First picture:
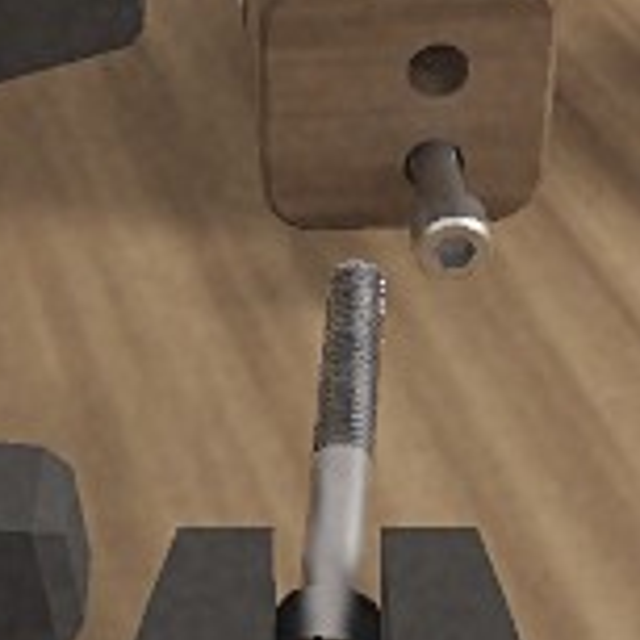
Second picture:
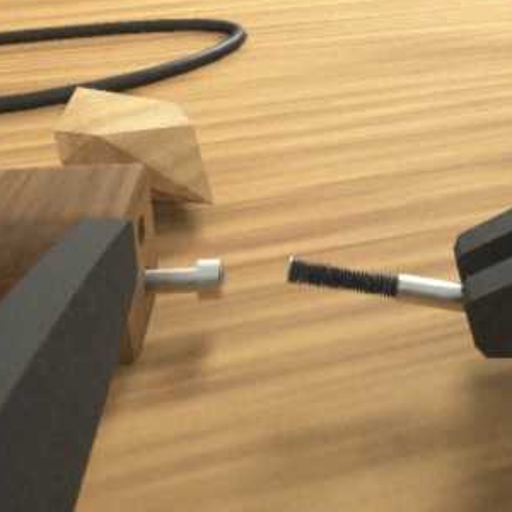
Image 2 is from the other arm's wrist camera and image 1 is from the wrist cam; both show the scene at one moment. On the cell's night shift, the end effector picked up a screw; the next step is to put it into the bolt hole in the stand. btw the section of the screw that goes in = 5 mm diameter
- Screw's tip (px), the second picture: [289, 270]
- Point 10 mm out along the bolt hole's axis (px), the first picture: [452, 126]
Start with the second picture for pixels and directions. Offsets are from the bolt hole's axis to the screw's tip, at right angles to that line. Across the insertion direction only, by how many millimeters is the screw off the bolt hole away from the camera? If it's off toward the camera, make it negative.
-8 mm
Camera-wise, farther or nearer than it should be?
Nearer
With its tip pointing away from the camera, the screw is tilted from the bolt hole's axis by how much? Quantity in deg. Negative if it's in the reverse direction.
4
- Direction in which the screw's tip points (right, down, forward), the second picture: [-0.99, -0.15, 0.06]
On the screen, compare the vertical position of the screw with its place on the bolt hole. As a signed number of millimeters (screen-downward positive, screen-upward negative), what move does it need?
-8 mm
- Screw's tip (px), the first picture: [357, 279]
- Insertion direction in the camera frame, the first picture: [-0.08, -0.59, 0.80]
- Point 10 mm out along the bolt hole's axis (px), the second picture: [193, 228]
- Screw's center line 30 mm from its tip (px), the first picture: [332, 571]
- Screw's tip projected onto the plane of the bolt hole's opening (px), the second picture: [132, 277]
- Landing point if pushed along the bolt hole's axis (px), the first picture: [330, 103]
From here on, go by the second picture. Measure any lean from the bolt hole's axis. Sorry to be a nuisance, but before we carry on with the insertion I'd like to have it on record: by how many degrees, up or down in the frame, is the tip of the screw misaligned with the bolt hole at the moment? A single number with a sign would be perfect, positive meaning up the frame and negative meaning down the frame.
+11°
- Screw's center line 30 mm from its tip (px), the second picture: [453, 297]
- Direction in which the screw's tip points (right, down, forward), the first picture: [0.07, -0.70, 0.71]
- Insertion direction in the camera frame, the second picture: [-1.00, 0.04, -0.04]
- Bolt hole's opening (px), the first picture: [438, 71]
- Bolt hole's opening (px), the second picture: [141, 231]
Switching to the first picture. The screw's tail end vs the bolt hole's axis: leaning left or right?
Left
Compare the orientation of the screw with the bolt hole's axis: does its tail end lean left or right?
Left
